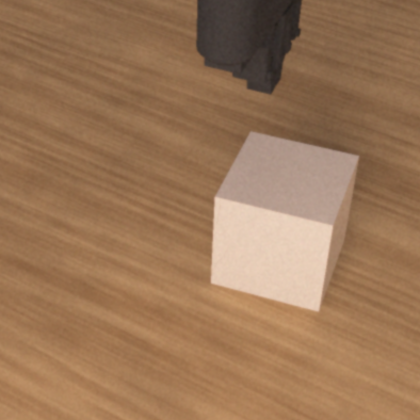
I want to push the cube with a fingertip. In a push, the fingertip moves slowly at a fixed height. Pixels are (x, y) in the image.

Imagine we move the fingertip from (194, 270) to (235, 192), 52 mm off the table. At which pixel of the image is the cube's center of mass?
(284, 220)

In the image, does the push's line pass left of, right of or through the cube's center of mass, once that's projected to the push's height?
Left of it

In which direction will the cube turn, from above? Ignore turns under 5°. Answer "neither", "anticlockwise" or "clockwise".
clockwise
